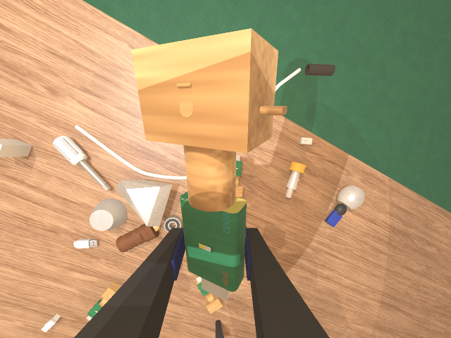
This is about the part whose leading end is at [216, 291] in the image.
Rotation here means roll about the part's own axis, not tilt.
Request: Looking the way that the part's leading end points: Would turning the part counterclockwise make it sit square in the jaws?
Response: yes

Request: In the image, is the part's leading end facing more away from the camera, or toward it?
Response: away
